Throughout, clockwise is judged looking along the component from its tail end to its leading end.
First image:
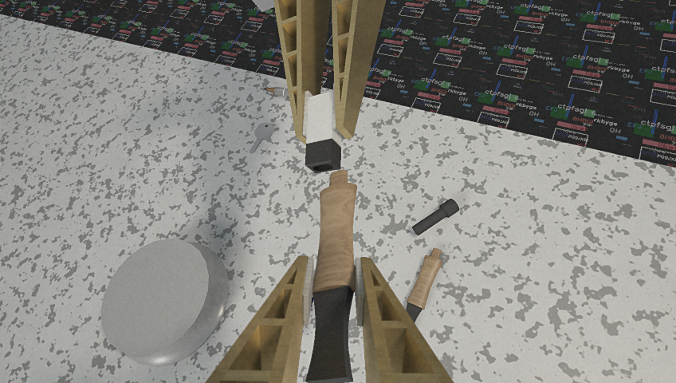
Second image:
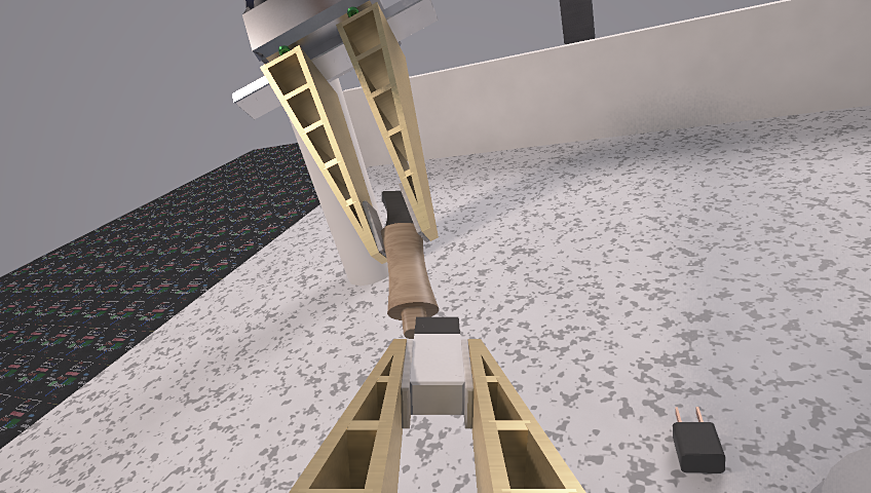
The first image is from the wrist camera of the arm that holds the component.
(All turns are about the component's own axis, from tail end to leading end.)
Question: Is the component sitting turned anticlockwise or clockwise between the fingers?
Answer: anticlockwise

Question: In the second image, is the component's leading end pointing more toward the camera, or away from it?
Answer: toward
